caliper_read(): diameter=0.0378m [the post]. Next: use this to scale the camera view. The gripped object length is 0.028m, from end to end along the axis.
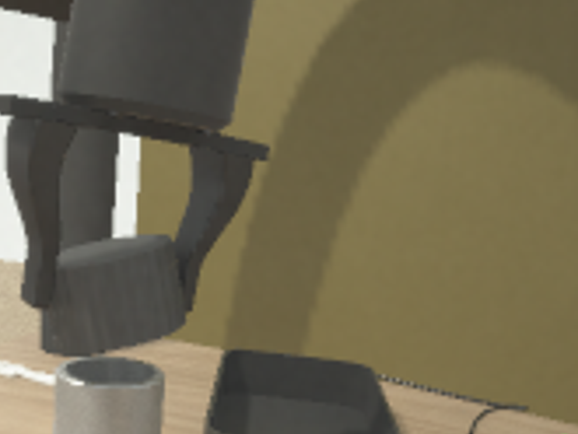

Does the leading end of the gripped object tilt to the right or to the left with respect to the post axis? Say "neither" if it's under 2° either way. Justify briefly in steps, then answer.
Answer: Leading end at (119, 330)
20 mm back along its center line: (108, 273)
If it were straight, that would be at (123, 272)
The difference has a component of 14.6 px to the left
At about 3.05 px/mm, that's 14.6 / 3.05 = 4.8 mm
Its top leans asin(4.8 / 20) = 14° that way, so its leading end points to the right
=> right
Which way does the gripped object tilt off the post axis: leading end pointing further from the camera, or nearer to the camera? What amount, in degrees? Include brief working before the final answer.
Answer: If it were straight, the gripped object would be seen about 76° from end-on
It's seen about 75° from end-on
Its top leans 76 - 75 = 1° nearer to the camera, so its leading end points further from the camera
=> further, 1°
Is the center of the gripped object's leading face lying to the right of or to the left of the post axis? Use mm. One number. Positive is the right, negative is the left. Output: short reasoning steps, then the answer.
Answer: Leading end at (119, 330), post at (110, 370)
Gap along the axis ≈ 14.0 mm
Pushed straight on, it lands at (117, 370)
Its miss has a component of 7.4 px to the right
Scale that way ≈ 2.94 px/mm
Offset = 7.4 / 2.94 = 2.5 mm
=> 2.5
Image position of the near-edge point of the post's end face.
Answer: (109, 385)
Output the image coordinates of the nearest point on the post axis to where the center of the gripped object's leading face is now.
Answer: (112, 330)
